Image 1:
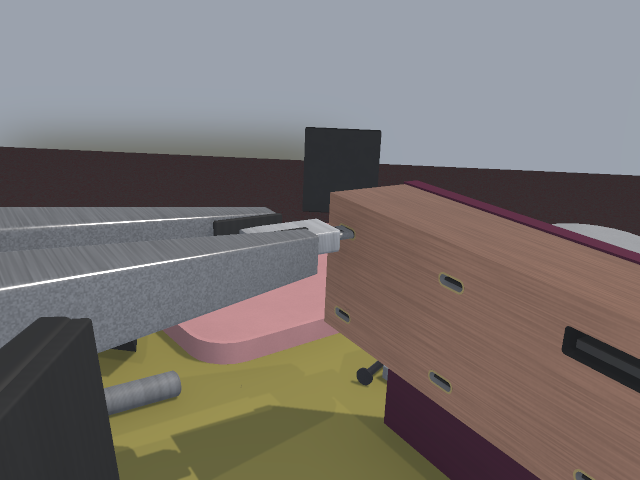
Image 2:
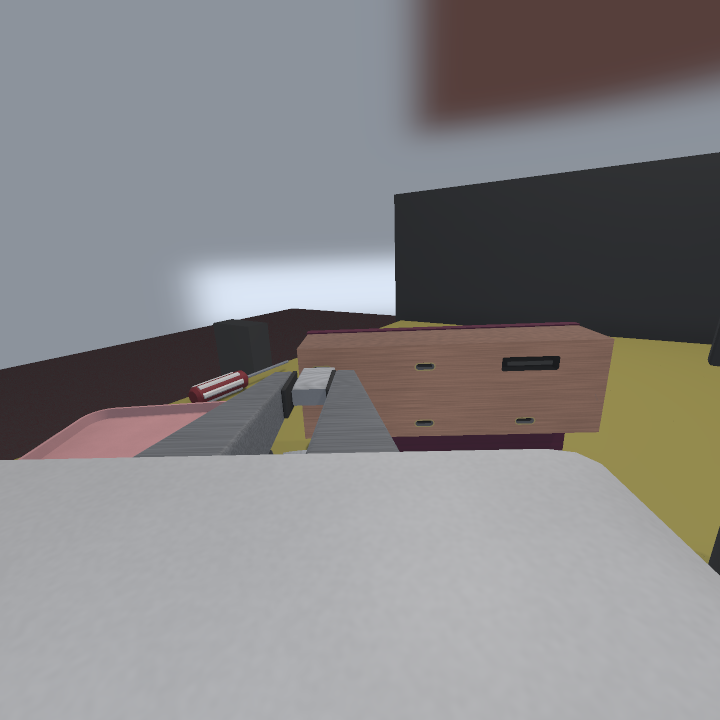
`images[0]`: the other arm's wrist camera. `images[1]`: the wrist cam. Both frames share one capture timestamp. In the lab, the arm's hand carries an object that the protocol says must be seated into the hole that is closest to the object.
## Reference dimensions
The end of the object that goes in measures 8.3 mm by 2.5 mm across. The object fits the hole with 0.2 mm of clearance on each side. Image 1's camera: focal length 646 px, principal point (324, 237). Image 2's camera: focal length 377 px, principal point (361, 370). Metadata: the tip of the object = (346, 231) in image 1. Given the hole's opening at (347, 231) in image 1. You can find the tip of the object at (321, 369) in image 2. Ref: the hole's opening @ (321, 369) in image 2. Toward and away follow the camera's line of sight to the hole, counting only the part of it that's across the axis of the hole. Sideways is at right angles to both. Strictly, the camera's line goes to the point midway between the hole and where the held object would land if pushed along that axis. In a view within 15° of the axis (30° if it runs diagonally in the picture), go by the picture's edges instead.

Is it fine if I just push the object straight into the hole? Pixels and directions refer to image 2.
Yes. It's lined up and straight, so guide it straight in.
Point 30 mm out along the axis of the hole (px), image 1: (263, 244)
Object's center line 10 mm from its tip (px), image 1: (320, 235)
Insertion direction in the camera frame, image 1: [0.85, -0.13, 0.52]
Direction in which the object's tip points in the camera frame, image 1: [0.85, -0.13, 0.52]
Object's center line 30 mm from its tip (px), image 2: (311, 393)
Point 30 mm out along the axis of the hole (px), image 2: (311, 393)
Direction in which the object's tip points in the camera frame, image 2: [0.03, -0.31, 0.95]
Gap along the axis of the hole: 0 mm
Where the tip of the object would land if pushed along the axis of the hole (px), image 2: (321, 369)
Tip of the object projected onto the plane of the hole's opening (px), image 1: (347, 231)
